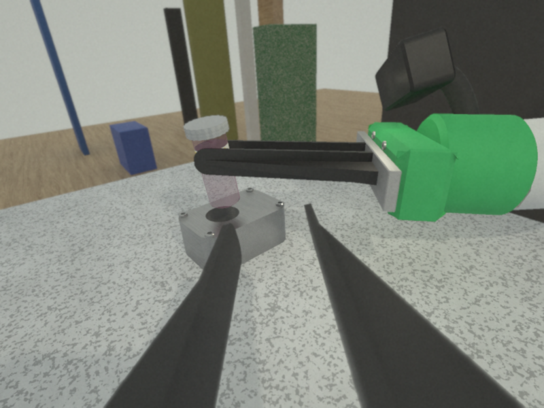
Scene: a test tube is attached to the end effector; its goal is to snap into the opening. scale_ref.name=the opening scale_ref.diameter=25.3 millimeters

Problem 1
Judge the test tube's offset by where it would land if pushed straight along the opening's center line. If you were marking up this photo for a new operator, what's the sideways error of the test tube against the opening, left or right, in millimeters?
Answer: Right, 3.4 mm
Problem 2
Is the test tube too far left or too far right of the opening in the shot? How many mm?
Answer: Right, 3.4 mm
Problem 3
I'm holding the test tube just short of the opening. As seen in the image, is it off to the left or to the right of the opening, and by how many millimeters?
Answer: To the right, 3.4 mm
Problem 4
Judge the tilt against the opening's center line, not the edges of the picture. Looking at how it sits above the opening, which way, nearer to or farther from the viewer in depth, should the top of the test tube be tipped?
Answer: Away from the viewer
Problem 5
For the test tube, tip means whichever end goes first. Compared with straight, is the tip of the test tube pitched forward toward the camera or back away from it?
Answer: The tip is pitched back away from the camera.
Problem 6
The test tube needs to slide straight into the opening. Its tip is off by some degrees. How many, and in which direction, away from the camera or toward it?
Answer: 5 degrees, away from the camera.
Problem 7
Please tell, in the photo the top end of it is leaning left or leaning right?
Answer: left
